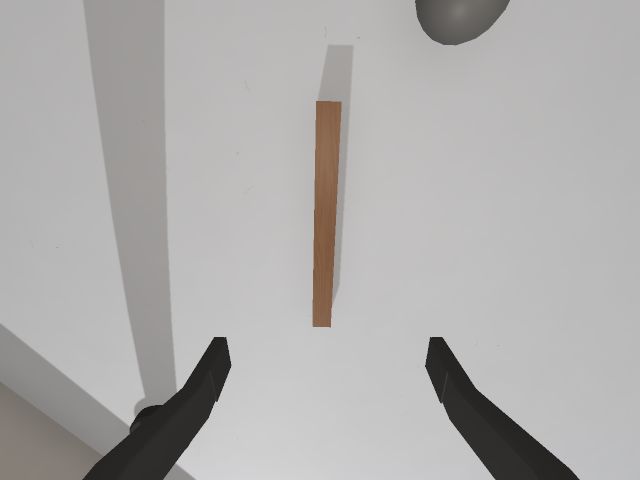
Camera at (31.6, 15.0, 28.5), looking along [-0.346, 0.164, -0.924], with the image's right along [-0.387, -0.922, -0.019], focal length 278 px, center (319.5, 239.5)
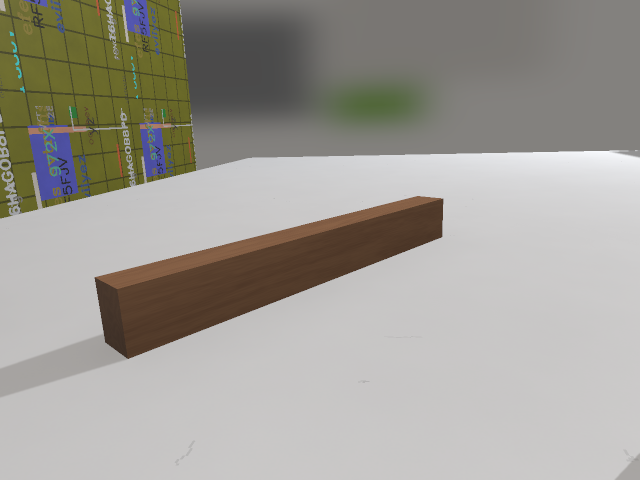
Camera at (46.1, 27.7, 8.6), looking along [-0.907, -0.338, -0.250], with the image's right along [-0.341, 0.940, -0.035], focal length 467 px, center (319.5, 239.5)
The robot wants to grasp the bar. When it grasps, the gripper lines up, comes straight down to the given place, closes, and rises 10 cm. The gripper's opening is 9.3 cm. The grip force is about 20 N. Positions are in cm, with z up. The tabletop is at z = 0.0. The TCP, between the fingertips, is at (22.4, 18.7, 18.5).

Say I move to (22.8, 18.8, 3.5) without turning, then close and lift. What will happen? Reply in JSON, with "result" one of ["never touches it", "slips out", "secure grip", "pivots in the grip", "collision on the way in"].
{"result": "never touches it"}
